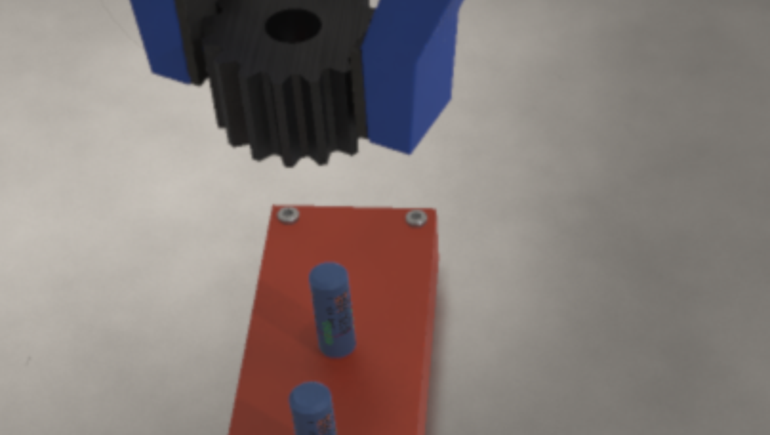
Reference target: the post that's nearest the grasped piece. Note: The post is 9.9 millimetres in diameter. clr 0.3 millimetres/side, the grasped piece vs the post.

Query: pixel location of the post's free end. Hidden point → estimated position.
(309, 394)
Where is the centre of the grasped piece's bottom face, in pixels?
(303, 109)
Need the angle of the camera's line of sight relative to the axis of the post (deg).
40°
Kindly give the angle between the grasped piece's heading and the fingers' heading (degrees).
0°
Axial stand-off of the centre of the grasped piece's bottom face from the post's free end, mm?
78.1 mm
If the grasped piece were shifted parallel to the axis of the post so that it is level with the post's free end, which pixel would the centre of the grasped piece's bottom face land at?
(338, 368)
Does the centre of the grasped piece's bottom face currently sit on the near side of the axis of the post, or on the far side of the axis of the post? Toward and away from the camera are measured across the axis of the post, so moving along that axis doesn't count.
Far side
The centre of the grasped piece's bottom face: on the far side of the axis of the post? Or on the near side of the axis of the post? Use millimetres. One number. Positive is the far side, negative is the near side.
6.8
